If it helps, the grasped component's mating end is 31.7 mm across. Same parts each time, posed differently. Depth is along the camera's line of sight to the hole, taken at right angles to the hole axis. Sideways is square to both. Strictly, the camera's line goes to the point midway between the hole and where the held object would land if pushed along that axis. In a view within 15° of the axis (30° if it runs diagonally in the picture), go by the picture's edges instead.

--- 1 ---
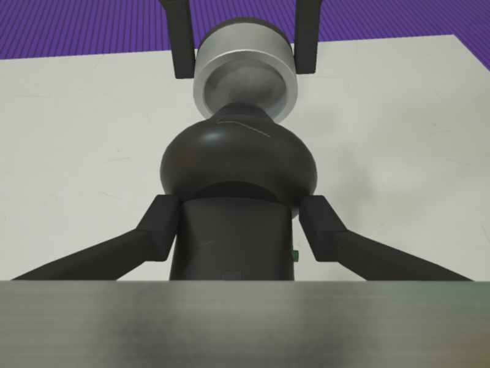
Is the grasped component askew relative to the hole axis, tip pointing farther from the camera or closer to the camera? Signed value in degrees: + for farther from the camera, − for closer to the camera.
0.3
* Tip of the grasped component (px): (242, 122)
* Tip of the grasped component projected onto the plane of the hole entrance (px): (242, 107)
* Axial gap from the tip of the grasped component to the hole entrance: 9 mm

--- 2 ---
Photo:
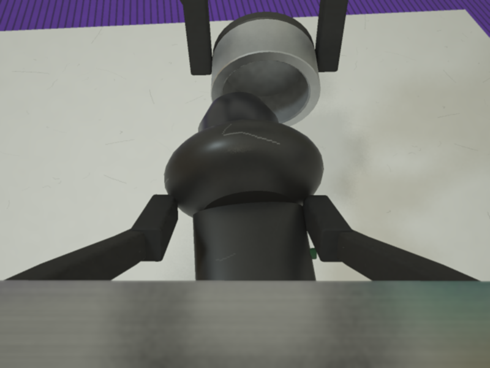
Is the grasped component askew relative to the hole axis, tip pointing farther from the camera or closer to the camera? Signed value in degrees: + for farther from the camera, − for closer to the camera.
-5.6
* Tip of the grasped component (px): (236, 110)
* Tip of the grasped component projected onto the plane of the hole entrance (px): (236, 101)
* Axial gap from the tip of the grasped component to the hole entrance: 5 mm

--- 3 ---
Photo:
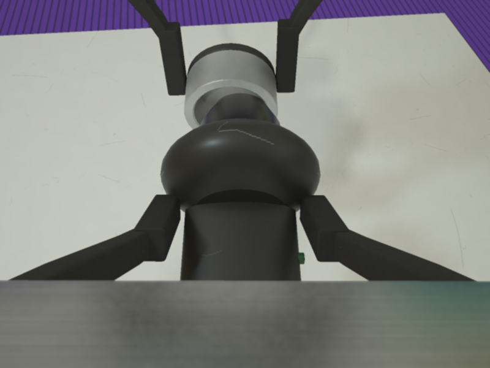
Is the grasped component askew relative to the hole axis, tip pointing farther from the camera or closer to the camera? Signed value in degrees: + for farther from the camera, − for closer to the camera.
-2.2
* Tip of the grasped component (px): (240, 112)
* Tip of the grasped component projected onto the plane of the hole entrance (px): (240, 81)
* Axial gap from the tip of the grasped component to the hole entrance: 17 mm

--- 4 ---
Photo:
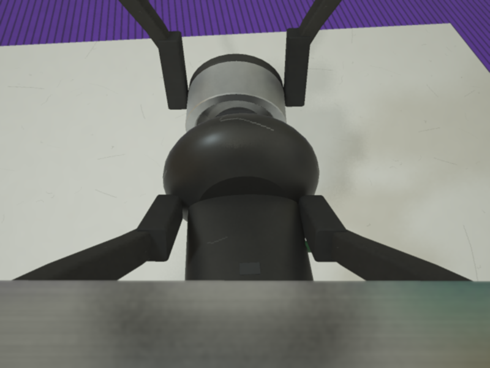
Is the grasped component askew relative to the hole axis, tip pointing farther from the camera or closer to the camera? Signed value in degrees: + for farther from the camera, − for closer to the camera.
10.5
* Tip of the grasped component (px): (237, 128)
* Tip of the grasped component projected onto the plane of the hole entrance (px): (237, 124)
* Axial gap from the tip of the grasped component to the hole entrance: 2 mm

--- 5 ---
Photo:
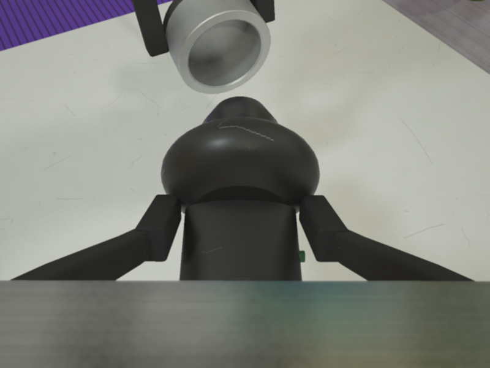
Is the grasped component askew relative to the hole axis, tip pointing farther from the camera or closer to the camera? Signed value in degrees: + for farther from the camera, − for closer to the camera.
9.9
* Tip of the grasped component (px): (240, 116)
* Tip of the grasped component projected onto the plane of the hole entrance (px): (212, 66)
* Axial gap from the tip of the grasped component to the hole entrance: 32 mm

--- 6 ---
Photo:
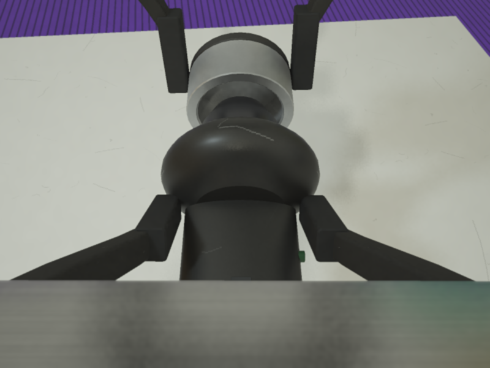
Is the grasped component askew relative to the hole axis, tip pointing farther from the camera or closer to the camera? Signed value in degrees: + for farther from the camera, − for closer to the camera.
0.0
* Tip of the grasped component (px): (240, 116)
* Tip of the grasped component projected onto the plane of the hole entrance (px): (240, 114)
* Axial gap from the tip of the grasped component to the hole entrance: 1 mm

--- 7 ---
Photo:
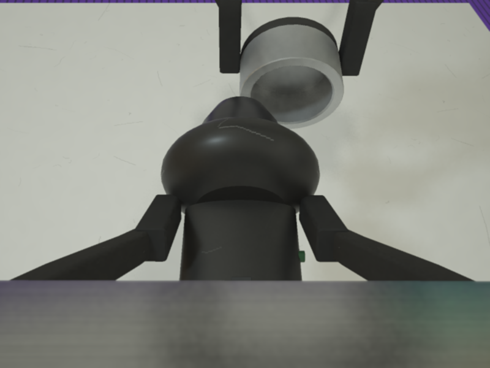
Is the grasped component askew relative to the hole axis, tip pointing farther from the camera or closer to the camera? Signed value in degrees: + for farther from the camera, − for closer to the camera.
3.2
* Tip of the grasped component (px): (240, 116)
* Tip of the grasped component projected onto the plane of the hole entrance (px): (240, 95)
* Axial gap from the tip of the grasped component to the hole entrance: 11 mm

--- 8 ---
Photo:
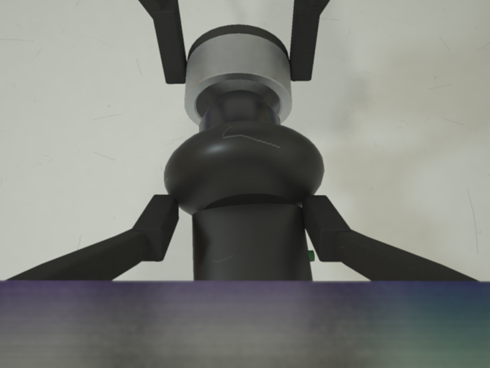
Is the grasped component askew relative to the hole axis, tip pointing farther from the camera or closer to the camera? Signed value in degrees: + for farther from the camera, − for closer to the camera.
0.1
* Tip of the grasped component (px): (238, 108)
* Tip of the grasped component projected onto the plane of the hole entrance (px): (238, 101)
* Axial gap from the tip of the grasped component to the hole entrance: 3 mm
